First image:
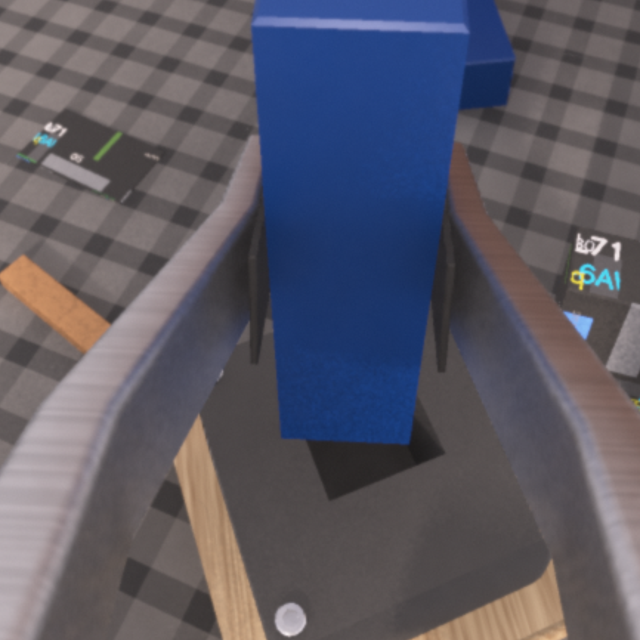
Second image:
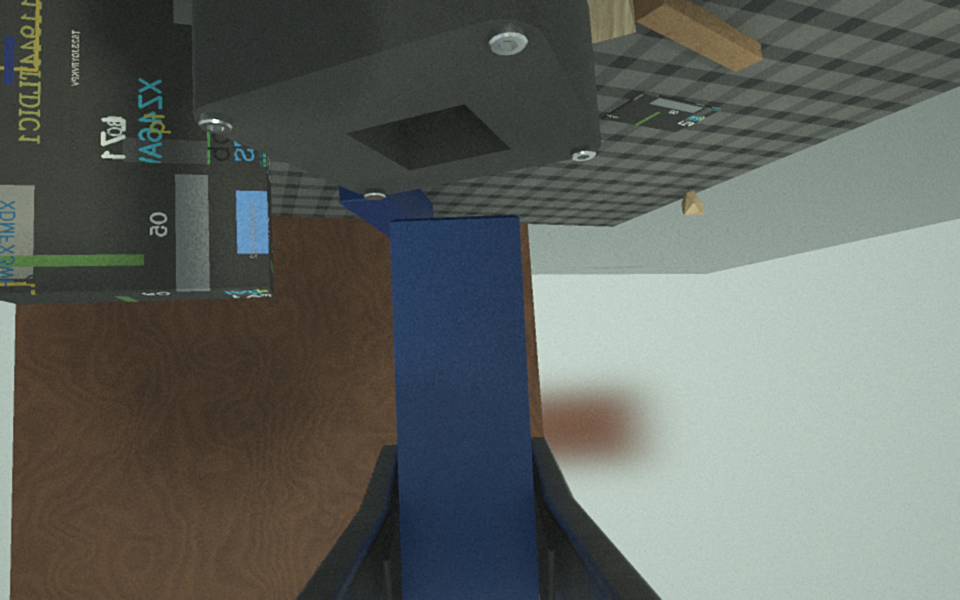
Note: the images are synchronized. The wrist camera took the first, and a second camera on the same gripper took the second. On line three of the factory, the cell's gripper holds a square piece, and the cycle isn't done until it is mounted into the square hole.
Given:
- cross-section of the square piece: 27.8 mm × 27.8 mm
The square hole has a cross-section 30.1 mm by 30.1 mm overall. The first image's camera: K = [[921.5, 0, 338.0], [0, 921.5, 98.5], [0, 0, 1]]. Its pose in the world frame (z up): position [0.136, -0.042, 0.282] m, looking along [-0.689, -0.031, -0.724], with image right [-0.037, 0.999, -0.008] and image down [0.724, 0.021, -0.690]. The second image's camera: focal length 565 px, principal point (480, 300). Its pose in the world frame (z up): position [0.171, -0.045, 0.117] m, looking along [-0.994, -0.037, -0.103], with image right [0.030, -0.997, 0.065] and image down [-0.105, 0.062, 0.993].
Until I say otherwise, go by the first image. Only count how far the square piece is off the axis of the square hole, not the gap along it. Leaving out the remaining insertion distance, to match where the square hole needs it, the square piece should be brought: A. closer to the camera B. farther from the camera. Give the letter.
B

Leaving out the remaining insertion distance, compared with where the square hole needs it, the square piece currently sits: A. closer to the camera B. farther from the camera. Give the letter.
A

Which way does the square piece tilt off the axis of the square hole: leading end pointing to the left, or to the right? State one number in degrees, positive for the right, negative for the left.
-1

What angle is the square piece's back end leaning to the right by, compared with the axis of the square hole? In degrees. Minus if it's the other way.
1

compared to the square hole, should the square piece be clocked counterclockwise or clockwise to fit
counterclockwise

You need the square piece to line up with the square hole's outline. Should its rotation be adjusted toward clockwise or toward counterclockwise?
It should be adjusted toward counterclockwise.

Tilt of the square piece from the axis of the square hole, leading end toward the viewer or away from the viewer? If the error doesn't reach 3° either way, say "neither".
neither

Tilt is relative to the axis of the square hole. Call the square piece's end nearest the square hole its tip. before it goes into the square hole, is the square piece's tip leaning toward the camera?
yes
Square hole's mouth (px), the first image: (363, 420)
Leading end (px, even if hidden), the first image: (347, 383)
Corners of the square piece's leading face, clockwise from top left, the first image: (294, 330), (404, 335), (405, 442), (285, 436)
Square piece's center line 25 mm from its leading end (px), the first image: (349, 324)
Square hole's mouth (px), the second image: (433, 141)
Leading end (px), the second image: (455, 229)
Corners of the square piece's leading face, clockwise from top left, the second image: (393, 219), (515, 214), (505, 237), (405, 241)
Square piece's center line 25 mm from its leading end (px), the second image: (459, 334)
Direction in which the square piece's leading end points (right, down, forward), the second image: [-0.05, -1.00, 0.08]
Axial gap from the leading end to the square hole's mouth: 22.5 mm
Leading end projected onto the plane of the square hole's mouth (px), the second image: (449, 138)
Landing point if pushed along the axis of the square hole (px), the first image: (347, 426)
